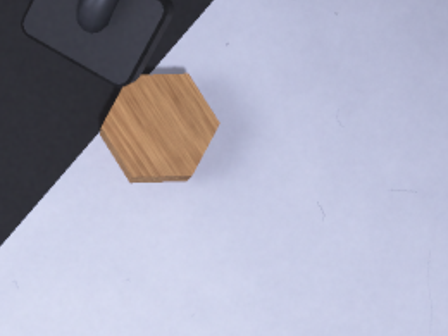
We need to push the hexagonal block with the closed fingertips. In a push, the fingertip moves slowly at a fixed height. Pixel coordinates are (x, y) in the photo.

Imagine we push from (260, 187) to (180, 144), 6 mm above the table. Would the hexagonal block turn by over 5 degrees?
No.
